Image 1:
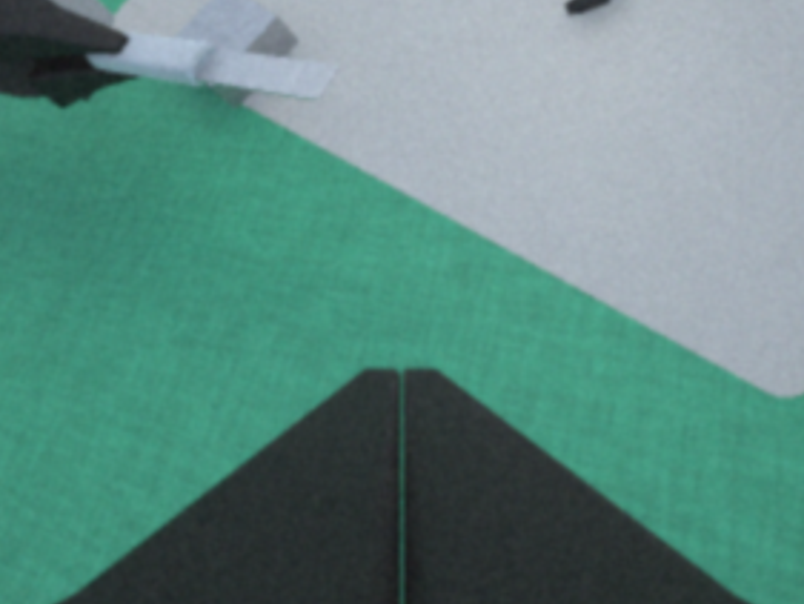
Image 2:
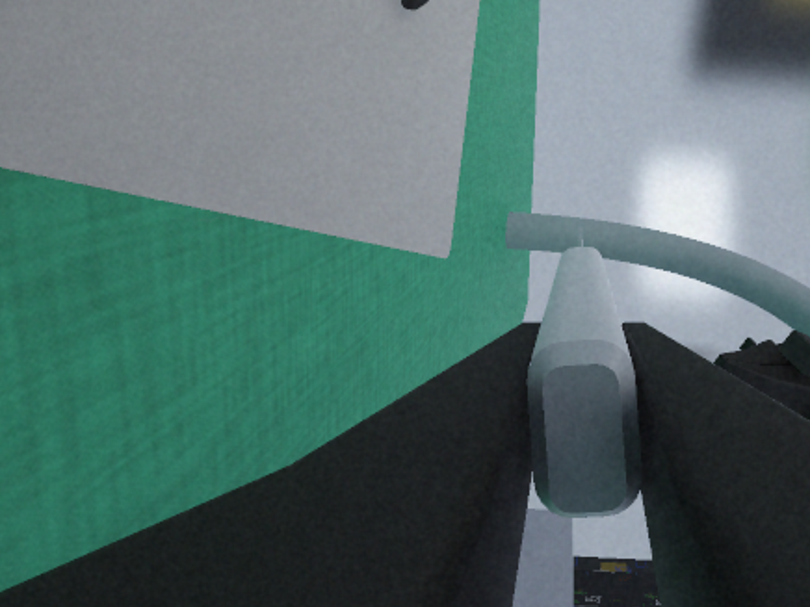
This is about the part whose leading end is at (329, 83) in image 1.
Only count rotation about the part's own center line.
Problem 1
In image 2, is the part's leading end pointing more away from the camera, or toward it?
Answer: Away
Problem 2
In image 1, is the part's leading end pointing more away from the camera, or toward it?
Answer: Toward
